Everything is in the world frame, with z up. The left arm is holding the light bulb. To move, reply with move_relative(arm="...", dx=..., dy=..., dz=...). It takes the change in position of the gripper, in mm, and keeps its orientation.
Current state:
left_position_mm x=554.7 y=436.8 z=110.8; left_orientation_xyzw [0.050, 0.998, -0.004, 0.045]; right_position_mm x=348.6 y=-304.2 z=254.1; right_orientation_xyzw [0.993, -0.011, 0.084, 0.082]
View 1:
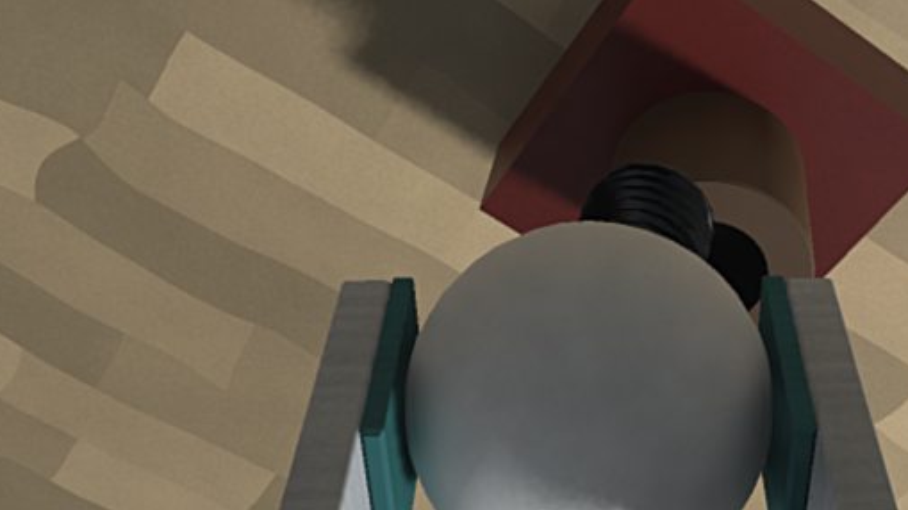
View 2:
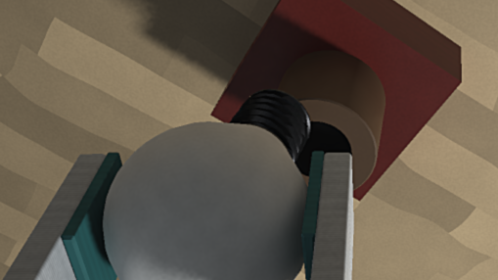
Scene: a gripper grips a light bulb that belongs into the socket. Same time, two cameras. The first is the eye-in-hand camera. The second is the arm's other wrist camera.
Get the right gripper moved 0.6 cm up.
move_relative(arm="right", dx=0.0, dy=0.0, dz=6.0)
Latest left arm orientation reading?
[0.050, 0.998, -0.004, 0.045]
